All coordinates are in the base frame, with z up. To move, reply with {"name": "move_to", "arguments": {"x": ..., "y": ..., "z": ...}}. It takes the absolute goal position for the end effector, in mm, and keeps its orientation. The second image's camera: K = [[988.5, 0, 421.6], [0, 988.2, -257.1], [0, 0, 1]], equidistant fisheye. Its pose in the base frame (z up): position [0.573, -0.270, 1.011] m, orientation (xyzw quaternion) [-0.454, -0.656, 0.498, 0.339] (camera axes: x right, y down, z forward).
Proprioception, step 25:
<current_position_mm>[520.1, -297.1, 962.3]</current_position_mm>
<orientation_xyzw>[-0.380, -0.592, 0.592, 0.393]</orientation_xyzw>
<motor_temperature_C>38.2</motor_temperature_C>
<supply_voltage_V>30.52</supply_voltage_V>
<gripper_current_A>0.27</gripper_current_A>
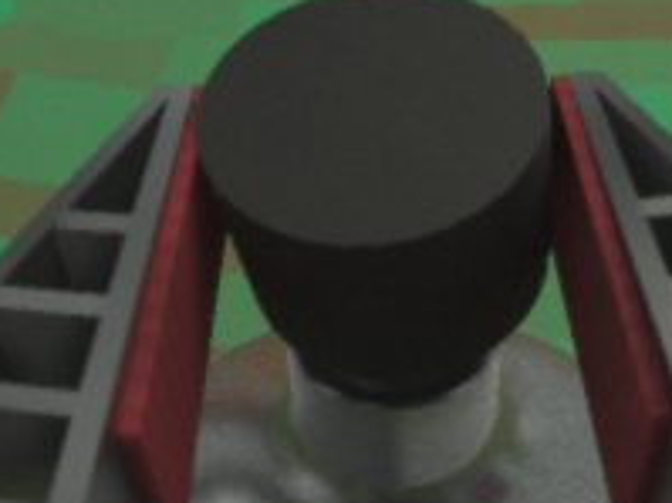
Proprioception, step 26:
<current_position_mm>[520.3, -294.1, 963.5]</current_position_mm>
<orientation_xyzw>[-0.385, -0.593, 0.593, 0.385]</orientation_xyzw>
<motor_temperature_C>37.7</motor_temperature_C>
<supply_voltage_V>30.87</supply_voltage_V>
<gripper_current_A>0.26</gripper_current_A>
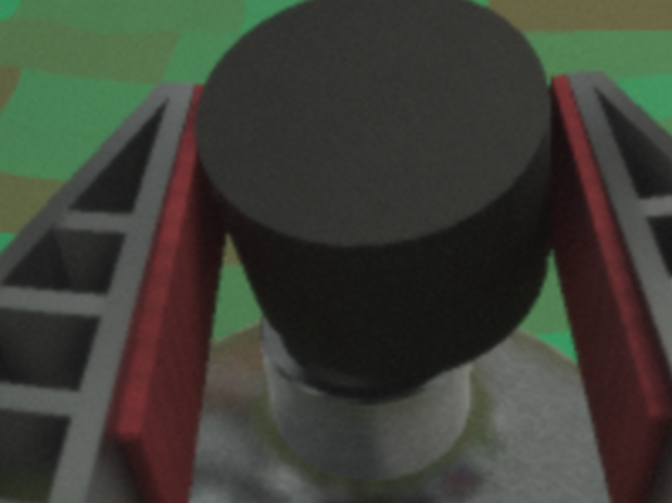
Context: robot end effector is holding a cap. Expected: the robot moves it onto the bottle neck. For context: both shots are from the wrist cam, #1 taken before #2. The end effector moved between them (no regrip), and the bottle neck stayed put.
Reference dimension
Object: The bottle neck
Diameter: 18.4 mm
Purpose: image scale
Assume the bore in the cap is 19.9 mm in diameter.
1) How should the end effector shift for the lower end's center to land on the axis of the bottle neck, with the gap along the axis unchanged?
{"name": "move_to", "arguments": {"x": 519.4, "y": -297.8, "z": 963.5}}

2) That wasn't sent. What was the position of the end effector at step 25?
[520.1, -297.1, 962.3]
